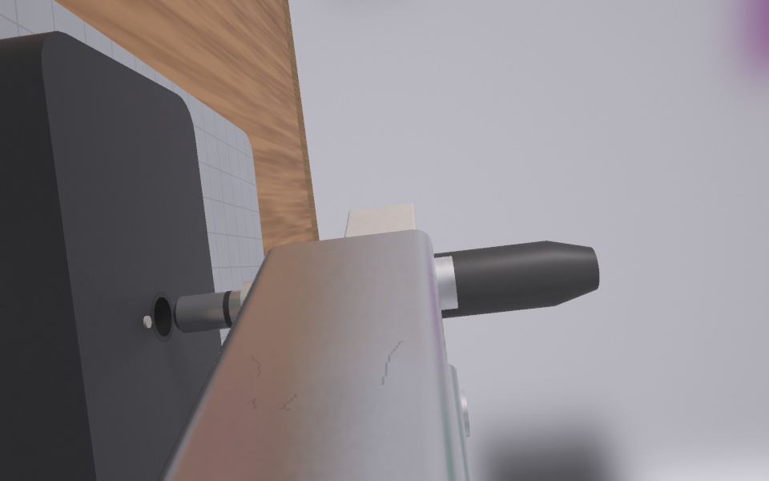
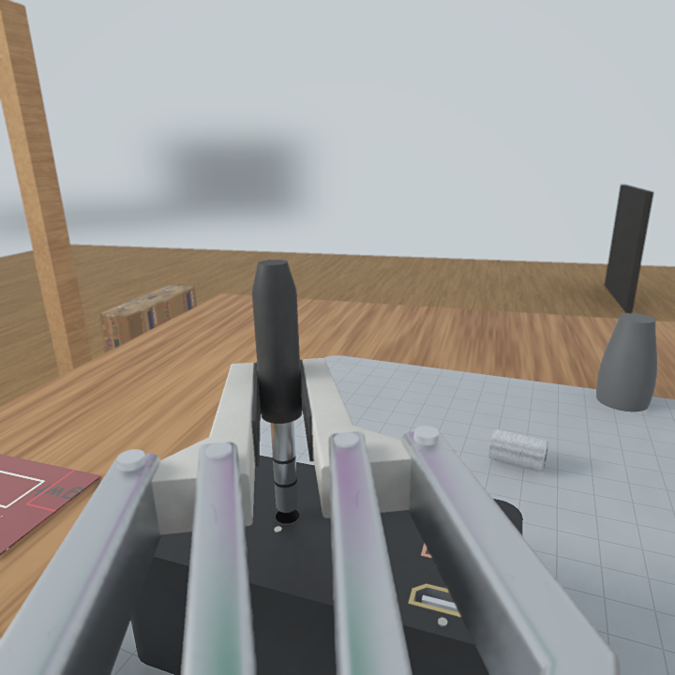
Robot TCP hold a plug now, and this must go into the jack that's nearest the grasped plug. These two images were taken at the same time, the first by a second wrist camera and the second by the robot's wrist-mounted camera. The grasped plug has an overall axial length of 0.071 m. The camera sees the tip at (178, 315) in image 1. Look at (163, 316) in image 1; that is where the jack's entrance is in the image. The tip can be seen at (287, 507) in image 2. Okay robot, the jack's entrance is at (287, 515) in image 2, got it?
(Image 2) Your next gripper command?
It's lined up and straight, so guide it straight in.
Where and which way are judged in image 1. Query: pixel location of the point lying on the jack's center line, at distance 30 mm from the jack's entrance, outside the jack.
(334, 297)
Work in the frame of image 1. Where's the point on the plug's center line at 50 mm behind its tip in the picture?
(468, 282)
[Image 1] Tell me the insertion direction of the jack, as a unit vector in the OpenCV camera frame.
[-0.99, 0.12, 0.06]
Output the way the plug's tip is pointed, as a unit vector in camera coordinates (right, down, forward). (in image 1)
[-0.99, 0.12, 0.06]
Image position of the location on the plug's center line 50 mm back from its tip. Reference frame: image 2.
(277, 342)
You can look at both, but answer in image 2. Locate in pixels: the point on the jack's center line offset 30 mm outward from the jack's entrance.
(281, 422)
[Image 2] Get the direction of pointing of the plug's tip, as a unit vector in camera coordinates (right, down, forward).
[0.02, 0.94, 0.33]
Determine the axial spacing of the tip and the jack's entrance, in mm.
3 mm
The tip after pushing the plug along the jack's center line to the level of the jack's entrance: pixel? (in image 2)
(287, 515)
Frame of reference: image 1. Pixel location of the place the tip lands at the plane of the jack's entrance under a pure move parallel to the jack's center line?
(163, 317)
